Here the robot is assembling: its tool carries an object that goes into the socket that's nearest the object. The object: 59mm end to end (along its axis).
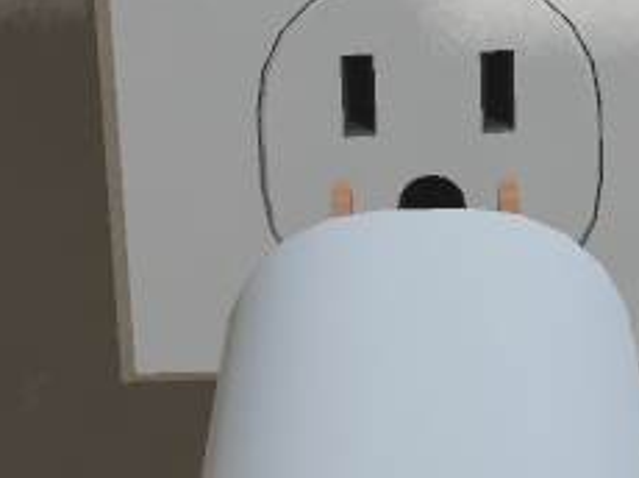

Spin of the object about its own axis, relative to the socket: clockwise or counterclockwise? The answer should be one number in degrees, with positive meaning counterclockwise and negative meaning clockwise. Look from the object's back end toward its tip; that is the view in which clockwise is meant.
0

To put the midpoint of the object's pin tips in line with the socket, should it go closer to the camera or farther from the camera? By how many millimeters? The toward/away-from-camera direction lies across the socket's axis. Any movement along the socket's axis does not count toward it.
closer, 0.9 mm

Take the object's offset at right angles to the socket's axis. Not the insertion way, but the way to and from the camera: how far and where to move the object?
0.9 mm closer to the camera

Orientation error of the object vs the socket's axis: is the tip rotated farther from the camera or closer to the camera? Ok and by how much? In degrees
closer, 6 degrees

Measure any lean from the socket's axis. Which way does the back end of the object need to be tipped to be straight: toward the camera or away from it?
The back end needs to be tipped toward the camera.
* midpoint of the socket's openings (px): (429, 146)
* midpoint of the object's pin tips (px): (426, 269)
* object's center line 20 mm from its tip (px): (430, 428)
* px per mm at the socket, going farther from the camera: 10.3
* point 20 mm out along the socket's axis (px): (431, 239)
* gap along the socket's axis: 23.6 mm
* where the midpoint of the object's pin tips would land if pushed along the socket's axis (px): (425, 155)
